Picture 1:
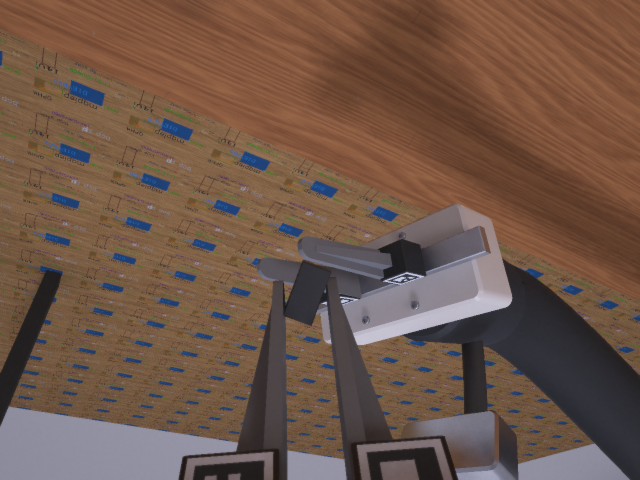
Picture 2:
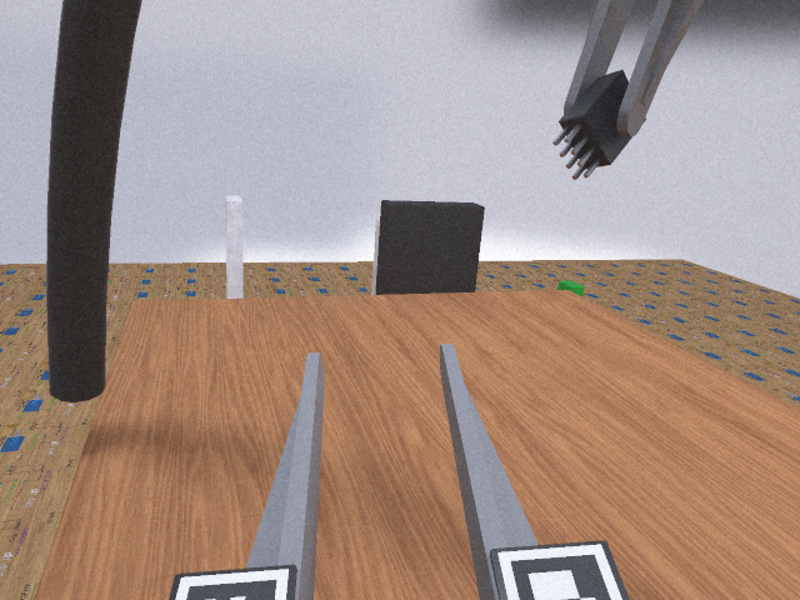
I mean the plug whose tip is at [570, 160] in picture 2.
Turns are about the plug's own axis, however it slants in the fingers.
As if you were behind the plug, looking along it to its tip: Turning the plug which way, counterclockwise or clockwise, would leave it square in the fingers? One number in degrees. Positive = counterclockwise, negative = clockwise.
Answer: 24.0
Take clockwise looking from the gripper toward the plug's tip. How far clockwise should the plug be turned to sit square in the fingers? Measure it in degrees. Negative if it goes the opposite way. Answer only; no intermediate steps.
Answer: -24.0
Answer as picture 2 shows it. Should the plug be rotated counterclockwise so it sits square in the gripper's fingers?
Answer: No
